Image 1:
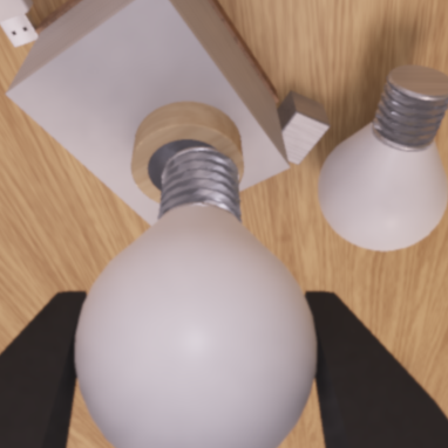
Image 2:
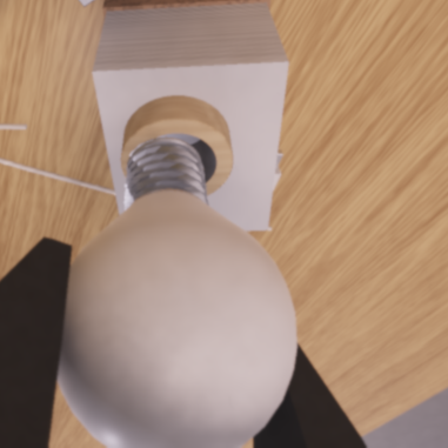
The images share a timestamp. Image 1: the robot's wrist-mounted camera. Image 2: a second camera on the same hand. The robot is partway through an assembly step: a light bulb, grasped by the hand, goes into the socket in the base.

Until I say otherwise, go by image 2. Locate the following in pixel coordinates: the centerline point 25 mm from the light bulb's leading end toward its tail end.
(167, 220)
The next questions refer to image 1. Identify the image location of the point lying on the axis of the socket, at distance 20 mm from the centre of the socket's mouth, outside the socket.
(186, 213)
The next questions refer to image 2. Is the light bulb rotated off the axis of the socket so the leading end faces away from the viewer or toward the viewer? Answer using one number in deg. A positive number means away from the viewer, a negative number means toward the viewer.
1
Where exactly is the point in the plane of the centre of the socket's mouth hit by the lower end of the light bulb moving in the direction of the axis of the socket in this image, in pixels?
(164, 161)
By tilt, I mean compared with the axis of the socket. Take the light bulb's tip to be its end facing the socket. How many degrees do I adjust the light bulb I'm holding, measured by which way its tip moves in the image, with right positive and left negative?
3°
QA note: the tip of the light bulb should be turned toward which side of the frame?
Right
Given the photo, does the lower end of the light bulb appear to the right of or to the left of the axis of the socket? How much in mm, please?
4.3 mm left
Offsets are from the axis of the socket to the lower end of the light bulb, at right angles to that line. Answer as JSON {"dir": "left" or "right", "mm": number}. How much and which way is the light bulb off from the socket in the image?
{"dir": "left", "mm": 4.3}
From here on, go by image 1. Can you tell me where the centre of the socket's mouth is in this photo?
(187, 171)
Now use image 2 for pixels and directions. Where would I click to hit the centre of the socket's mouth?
(177, 164)
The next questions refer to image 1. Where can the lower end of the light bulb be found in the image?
(200, 173)
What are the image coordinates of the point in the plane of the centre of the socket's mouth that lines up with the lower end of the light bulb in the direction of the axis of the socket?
(200, 169)
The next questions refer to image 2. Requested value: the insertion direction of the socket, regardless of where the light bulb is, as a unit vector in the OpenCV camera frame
[0.00, -0.67, 0.75]
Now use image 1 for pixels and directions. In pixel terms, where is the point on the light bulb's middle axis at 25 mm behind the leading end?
(199, 231)
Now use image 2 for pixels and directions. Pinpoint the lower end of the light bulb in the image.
(164, 165)
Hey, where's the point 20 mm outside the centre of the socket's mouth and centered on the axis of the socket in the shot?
(177, 207)
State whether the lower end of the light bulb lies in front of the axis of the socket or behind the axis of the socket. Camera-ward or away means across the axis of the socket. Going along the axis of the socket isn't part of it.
in front
